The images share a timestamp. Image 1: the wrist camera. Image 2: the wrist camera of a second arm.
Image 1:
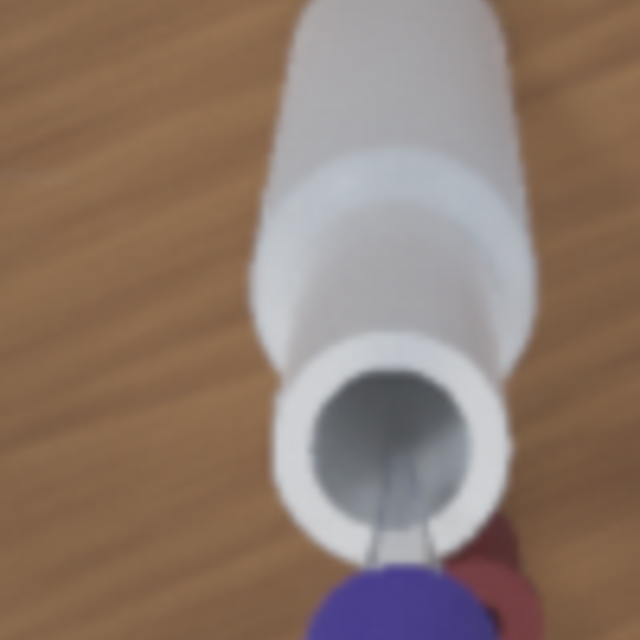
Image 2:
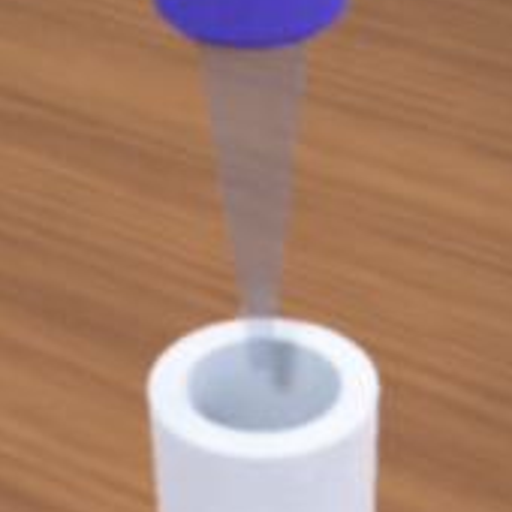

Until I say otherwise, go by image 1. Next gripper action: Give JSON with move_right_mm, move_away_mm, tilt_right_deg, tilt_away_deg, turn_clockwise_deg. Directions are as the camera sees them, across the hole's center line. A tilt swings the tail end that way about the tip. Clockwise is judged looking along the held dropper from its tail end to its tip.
{"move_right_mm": -0.9, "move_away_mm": -0.3, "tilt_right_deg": 0, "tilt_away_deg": 0, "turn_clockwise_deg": 0}
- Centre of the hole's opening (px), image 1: [390, 448]
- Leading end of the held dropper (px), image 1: [401, 459]
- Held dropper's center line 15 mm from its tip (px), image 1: [401, 547]
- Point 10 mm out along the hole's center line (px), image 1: [389, 504]
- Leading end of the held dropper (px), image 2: [259, 364]
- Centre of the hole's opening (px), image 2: [263, 384]
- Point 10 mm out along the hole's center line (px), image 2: [261, 283]
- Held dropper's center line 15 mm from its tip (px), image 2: [255, 206]
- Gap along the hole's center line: 1 mm
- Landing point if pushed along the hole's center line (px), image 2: [260, 378]
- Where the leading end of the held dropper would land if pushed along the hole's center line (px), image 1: [401, 452]
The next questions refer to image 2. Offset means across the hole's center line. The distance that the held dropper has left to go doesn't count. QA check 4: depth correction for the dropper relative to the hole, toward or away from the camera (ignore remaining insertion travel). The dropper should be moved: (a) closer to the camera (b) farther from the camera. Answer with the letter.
a
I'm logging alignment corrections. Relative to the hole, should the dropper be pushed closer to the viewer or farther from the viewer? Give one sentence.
It should be pushed closer to the viewer.
